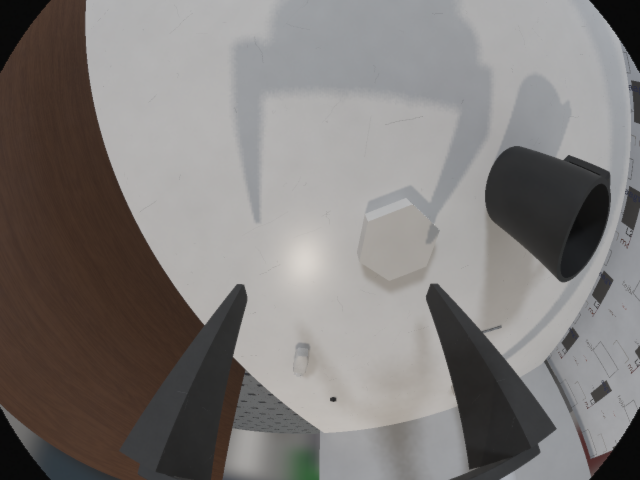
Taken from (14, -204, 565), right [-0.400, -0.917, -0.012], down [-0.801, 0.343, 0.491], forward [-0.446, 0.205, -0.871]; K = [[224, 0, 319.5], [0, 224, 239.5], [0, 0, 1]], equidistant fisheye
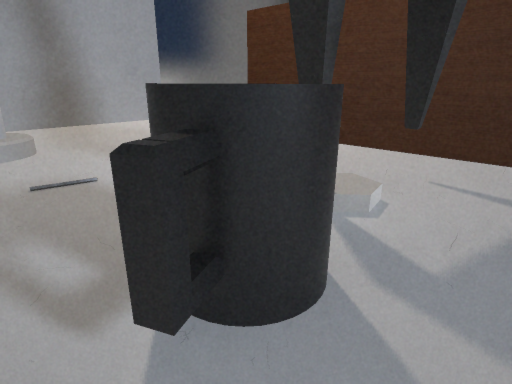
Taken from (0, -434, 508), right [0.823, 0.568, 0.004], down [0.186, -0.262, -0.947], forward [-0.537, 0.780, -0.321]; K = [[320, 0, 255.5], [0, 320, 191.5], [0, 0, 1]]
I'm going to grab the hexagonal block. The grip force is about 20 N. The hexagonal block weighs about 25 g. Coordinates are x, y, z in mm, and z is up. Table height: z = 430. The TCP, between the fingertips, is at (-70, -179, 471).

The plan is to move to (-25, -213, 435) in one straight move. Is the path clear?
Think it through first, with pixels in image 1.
Path of the gripper's tip: (339, 293) to (362, 179)
Height above the table: 41 mm to 5 mm
Nothing is in the way.
Answer: Yes.

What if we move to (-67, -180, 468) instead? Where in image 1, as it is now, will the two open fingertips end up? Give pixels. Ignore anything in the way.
(245, 282) and (426, 282)

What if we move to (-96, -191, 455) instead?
(287, 296) and (437, 293)

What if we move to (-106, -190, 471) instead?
(291, 324) and (446, 317)
